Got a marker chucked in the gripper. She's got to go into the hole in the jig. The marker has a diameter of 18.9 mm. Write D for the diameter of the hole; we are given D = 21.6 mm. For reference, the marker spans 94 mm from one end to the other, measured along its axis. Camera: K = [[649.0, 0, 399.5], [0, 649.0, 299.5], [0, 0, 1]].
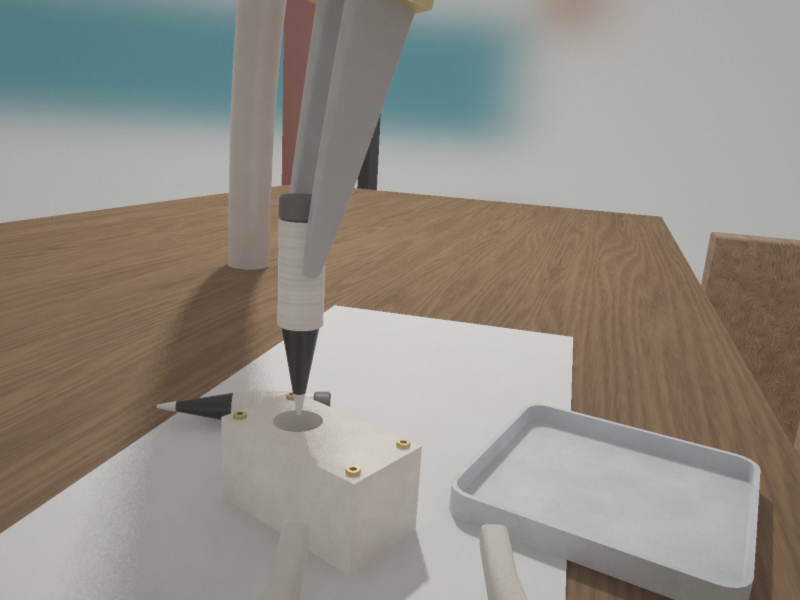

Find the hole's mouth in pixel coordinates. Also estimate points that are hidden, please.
[297, 420]
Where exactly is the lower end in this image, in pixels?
[298, 414]
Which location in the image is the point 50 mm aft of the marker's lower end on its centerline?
[301, 302]
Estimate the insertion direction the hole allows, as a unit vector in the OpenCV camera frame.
[-0.06, 0.96, 0.26]
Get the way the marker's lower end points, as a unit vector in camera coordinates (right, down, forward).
[-0.06, 0.96, 0.26]
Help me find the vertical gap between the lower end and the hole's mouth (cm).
0.29 cm
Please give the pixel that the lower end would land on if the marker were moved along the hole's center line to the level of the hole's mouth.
[298, 420]
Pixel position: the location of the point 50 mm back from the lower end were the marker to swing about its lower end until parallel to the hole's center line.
[301, 302]
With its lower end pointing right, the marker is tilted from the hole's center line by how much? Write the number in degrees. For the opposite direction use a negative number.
0.1
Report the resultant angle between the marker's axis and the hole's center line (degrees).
0.2°
